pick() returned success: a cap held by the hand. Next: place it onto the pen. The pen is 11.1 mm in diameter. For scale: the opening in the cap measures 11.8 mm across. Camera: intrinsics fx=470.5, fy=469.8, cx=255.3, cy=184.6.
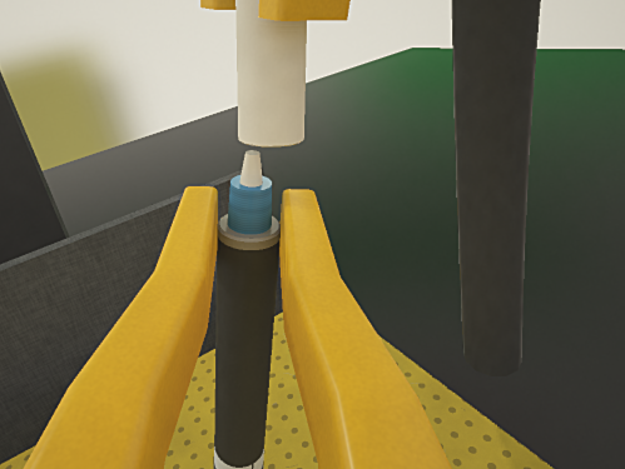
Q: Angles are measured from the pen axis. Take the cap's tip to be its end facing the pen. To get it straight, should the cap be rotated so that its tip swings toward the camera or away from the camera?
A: Away from the camera
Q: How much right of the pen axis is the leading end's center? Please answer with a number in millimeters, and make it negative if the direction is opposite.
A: 4.2
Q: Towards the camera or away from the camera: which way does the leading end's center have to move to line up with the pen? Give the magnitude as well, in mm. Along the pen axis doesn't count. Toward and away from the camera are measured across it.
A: 2.6 mm towards
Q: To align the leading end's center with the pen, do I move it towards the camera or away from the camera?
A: towards
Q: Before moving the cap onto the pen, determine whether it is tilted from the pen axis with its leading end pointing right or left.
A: right
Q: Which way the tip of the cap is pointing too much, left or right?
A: It points too much to the right.
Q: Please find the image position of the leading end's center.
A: (271, 139)
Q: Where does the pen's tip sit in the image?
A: (252, 152)
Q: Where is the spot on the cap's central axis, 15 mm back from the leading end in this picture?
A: (271, 74)
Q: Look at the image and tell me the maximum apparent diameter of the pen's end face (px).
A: 14
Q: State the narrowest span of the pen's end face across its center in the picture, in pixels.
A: 5
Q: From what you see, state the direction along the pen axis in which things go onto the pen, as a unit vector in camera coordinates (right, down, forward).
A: [-0.05, 0.91, 0.41]
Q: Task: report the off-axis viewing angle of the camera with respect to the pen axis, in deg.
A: 70
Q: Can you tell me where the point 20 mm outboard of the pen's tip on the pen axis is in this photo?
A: (256, 65)
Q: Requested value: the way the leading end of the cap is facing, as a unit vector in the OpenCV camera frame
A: [0.01, 0.95, 0.32]
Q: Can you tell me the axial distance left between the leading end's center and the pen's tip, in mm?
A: 2.6
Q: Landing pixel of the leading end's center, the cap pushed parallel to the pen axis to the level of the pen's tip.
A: (270, 149)
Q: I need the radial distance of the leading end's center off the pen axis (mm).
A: 4.9
